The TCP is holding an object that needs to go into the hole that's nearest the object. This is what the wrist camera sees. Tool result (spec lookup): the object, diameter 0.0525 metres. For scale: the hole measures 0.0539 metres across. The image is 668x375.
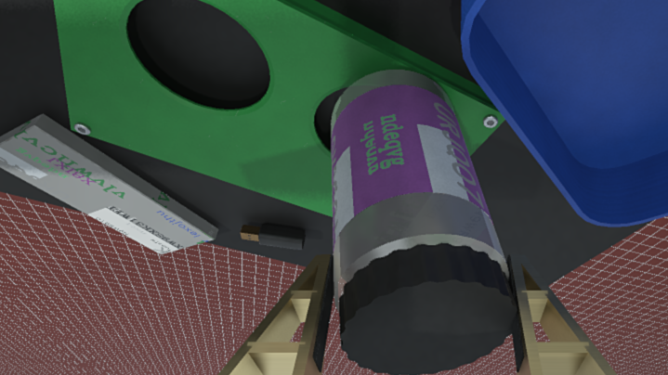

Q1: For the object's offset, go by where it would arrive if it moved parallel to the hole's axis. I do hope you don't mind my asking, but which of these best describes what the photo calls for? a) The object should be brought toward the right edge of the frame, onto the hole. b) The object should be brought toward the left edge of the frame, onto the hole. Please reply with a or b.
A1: b
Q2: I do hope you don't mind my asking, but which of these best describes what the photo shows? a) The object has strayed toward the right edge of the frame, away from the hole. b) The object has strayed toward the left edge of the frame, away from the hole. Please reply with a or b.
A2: a
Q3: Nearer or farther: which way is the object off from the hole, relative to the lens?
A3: Nearer
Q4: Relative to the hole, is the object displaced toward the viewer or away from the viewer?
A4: Toward the viewer
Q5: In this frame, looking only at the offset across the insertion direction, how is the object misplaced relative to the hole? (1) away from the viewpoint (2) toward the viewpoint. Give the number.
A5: 2
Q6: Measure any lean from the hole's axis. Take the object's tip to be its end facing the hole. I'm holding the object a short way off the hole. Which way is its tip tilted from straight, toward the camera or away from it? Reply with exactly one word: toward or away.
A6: away
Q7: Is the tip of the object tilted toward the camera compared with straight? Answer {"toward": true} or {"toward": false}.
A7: {"toward": false}
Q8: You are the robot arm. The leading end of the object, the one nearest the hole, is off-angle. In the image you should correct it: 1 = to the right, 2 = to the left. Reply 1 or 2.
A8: 1
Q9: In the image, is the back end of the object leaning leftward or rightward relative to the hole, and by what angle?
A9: Rightward, 10°
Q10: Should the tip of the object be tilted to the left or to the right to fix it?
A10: The tip should be tilted to the right.
